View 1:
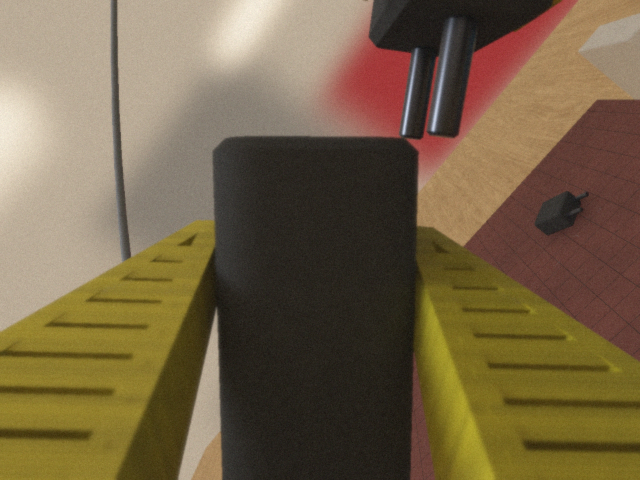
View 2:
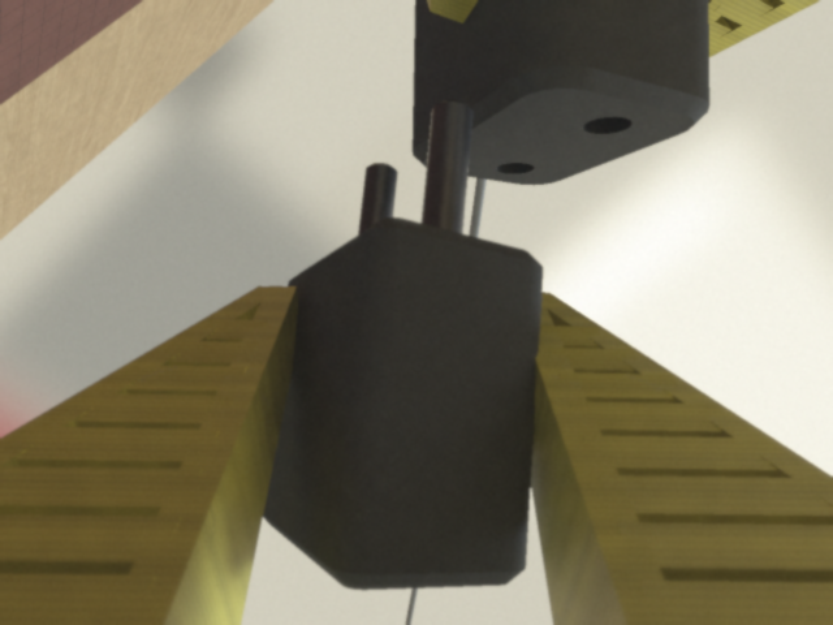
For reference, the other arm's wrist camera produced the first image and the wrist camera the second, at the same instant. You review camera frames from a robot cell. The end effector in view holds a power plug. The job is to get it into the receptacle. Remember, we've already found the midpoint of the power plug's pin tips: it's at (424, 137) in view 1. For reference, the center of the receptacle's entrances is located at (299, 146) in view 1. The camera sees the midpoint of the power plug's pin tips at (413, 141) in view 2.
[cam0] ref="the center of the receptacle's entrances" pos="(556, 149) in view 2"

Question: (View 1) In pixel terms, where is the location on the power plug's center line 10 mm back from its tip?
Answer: (435, 71)

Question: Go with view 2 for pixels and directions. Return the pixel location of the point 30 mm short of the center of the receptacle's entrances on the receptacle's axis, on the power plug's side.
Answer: (555, 379)

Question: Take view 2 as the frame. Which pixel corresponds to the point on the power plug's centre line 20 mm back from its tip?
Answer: (396, 304)

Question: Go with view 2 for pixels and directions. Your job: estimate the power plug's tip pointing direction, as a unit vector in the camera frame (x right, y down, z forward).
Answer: [0.10, -0.98, 0.18]

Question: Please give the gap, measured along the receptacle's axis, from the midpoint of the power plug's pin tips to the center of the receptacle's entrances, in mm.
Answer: 1.5

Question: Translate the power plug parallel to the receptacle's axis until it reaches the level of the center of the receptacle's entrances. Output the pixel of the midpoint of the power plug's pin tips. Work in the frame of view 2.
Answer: (413, 129)

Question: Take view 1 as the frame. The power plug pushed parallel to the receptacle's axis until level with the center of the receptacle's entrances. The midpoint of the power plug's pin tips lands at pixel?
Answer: (423, 147)

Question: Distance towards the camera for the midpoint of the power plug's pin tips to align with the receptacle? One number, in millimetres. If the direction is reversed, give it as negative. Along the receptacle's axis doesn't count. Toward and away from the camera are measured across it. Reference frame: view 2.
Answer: -8.6

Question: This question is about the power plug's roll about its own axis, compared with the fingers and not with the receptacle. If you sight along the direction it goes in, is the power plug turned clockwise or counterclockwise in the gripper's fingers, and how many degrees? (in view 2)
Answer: Clockwise, 25 degrees

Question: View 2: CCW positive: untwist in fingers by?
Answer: +25°

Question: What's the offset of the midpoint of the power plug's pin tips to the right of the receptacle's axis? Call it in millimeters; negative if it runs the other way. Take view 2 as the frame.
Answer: -17.8

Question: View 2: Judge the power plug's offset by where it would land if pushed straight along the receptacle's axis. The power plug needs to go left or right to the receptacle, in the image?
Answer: Right

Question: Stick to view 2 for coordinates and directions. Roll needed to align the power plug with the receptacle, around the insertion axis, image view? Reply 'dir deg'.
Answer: ccw 2

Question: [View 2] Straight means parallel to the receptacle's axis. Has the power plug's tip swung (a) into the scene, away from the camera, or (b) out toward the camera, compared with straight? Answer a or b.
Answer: a
